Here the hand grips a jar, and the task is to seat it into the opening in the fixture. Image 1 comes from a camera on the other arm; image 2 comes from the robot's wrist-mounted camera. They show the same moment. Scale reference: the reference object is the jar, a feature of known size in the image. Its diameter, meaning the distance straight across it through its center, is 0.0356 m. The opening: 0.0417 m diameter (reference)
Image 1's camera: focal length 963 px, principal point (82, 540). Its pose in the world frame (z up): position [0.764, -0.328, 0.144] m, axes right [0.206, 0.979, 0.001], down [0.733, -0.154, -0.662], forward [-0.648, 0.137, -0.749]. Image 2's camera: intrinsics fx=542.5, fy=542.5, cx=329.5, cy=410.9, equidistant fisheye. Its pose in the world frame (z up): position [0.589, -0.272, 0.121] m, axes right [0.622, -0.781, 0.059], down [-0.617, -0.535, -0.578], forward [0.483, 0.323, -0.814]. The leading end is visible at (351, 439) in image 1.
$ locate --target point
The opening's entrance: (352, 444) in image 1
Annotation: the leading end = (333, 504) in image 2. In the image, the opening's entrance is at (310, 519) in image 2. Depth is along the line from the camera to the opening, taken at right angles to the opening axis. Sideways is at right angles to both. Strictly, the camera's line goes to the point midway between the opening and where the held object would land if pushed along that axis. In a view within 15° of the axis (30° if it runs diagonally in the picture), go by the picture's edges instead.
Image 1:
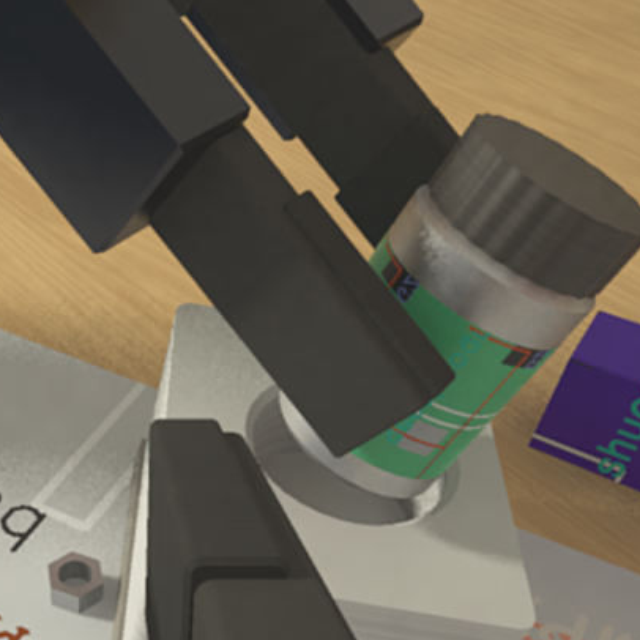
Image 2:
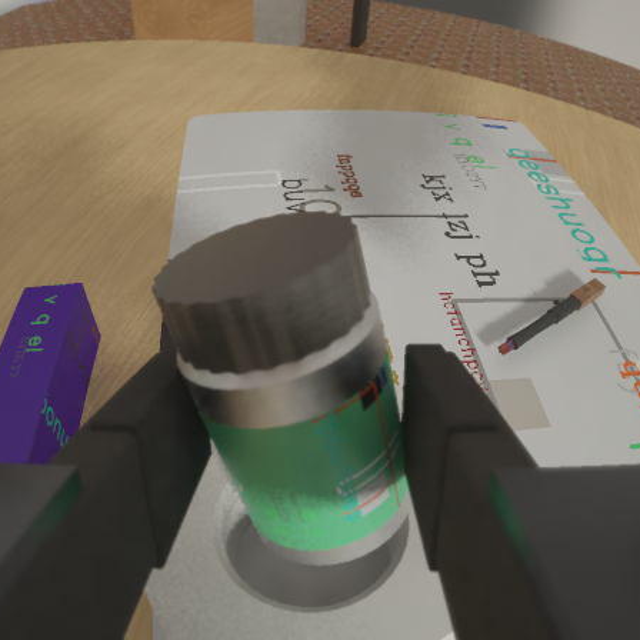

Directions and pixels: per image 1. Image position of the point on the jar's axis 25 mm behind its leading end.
(428, 343)

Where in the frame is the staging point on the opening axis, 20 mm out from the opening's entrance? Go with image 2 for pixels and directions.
(307, 470)

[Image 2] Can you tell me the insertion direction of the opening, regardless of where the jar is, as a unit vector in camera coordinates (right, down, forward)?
[0.00, 0.65, 0.76]

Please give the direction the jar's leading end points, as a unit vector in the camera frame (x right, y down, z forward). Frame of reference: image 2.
[0.22, 0.76, 0.61]

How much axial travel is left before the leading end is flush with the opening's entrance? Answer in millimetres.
5.6 mm

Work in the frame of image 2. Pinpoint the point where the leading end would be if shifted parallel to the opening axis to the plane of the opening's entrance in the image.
(333, 516)

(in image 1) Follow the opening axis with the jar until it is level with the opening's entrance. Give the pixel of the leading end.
(343, 459)

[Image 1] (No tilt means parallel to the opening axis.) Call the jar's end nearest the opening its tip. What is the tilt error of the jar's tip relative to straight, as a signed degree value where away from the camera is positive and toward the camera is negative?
-10°

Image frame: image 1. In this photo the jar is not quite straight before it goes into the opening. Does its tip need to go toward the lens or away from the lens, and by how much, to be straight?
Away from the lens, 10°

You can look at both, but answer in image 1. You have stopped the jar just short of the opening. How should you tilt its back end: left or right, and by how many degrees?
Left, 13°

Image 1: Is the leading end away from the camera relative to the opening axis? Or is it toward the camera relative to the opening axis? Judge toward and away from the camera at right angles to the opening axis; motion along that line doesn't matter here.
Toward

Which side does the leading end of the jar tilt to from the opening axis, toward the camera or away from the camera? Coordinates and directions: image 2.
Toward

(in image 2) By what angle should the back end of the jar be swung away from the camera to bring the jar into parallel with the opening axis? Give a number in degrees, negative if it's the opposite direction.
-11
